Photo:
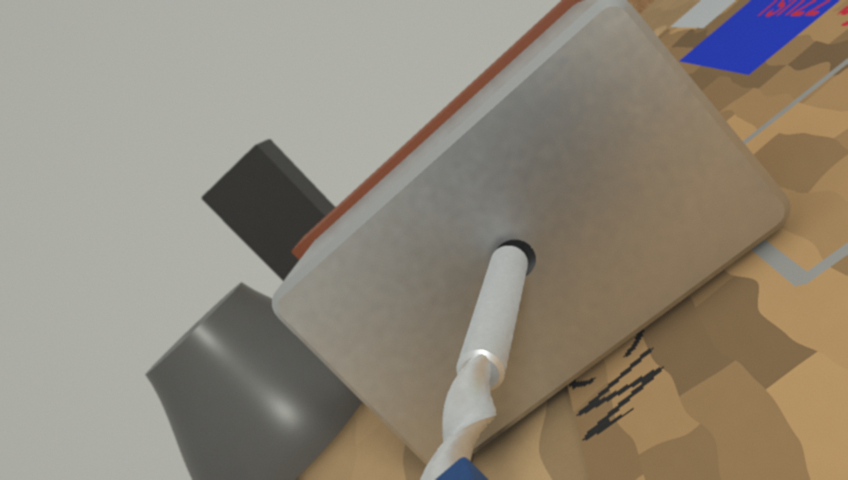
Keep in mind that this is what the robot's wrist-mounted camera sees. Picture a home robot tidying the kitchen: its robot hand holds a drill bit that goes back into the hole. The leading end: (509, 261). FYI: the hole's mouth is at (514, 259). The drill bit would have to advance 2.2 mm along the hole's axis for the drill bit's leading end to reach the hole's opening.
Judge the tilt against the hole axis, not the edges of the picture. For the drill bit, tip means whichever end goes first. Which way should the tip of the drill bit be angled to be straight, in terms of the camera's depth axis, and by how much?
Away from the camera, 5°

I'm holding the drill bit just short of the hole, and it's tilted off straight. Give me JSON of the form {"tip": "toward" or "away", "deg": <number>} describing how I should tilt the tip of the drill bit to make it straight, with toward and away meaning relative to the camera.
{"tip": "away", "deg": 5}

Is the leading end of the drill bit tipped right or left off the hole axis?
right

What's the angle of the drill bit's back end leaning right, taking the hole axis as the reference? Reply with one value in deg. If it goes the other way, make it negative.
-9

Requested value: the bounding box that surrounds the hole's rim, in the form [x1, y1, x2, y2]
[493, 239, 535, 279]

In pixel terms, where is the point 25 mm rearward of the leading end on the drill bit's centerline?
(493, 323)

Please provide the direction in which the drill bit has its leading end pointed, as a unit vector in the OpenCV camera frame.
[0.22, -0.40, 0.89]

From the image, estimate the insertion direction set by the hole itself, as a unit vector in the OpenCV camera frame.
[0.09, -0.30, 0.95]

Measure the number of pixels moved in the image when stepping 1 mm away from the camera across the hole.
4.8

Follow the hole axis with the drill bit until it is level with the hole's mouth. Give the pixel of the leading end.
(509, 257)
